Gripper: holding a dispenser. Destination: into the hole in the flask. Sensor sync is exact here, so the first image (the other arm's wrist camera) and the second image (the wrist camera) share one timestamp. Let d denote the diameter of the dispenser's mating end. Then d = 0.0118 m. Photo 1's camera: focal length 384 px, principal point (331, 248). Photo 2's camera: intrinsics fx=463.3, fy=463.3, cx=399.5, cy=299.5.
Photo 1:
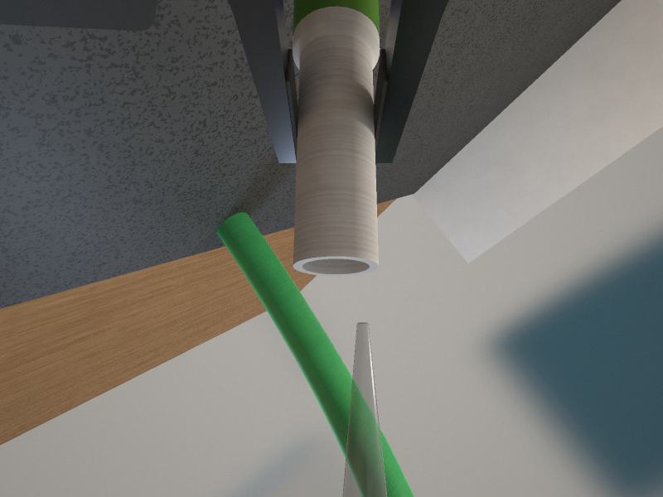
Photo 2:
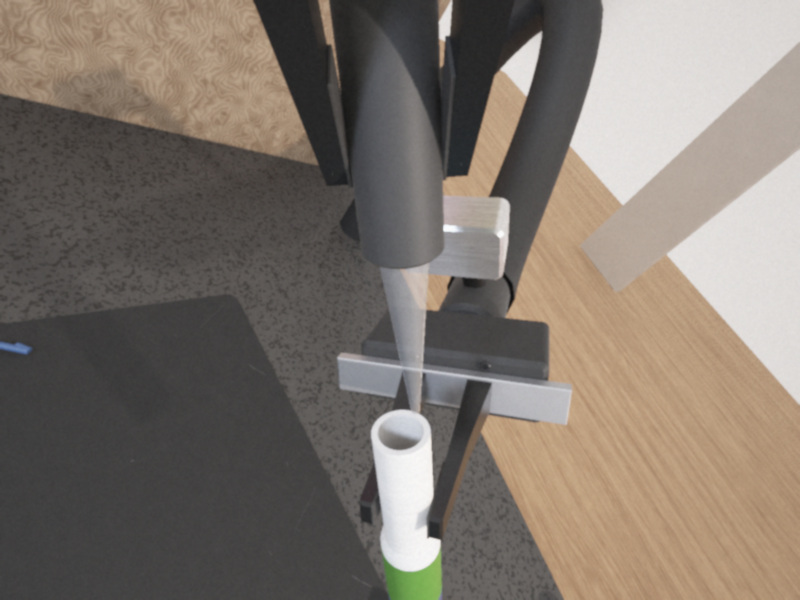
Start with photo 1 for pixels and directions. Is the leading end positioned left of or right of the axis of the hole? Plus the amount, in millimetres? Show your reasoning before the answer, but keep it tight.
Leading end at (362, 323), hole at (335, 267)
Gap along the axis ≈ 11.4 mm
Pushed straight in, it lands at (361, 269)
Its miss has a component of 25.9 px right
Scale that way ≈ 4.72 px/mm
Offset = 25.9 / 4.72 = 5.5 mm
Answer: 5.5 mm right

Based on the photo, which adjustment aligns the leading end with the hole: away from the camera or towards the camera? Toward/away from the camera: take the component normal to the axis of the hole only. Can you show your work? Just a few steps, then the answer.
Photo 1: leading end at (362, 323), hole at (335, 267)
Photo 2: leading end at (415, 411), hole at (400, 431)
Let g be the gap along the axis, d the offset away from photo 1's camera, and s the offset to the right in photo 1
s ≈ 5.5 mm
In photo 1 it looks 11.5 mm out along the axis: 0.97 g + 0.23 d - 0.01 s = 11.5
In photo 2 it looks 5.1 mm out along the axis: 0.67 g - 0.71 d - 0.22 s = 5.1
Solving: g = 11.5 mm, d = 1.9 mm
Answer: towards
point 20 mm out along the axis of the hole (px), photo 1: (335, 366)
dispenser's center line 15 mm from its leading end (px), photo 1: (363, 401)
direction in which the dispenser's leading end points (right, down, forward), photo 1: [0.01, -0.96, 0.26]
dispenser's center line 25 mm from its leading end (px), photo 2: (410, 341)
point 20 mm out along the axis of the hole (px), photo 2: (396, 381)
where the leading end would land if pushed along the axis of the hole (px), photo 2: (417, 439)

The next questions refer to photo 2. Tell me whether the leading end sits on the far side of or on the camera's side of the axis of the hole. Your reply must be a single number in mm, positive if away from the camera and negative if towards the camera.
-3.3
